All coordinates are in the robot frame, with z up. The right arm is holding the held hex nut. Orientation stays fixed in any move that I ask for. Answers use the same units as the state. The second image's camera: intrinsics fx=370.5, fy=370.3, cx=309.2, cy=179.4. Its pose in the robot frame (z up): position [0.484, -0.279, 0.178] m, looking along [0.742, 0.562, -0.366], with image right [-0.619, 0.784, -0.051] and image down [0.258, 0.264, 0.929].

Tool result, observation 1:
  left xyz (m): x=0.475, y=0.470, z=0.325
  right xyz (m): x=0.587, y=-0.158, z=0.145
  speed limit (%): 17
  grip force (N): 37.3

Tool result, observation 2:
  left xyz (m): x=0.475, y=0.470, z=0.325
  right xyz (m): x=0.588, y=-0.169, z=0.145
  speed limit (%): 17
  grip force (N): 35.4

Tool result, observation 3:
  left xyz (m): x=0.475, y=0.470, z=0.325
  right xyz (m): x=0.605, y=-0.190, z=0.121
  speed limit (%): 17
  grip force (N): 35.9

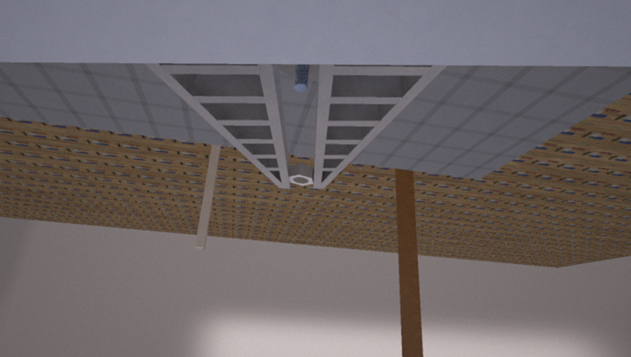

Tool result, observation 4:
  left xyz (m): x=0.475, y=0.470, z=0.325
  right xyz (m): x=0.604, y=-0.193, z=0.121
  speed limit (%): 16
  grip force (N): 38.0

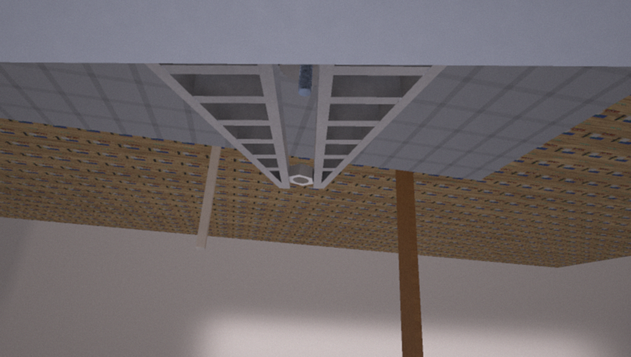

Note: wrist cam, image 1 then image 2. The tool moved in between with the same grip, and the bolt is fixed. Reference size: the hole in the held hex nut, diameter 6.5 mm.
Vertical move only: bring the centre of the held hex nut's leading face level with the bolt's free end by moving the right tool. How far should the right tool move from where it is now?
x=0.000, y=0.000, z=-0.036
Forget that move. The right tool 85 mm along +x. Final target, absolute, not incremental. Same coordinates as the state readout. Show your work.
Now at x=0.604, y=-0.193, z=0.121
Move by x=0.085, y=0.000, z=0.000
x: 0.604 + 0.085 = 0.689
y: -0.193 + 0.000 = -0.193
z: 0.121 + 0.000 = 0.121
Final answer: x=0.689, y=-0.193, z=0.121
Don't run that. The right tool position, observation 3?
x=0.605, y=-0.190, z=0.121
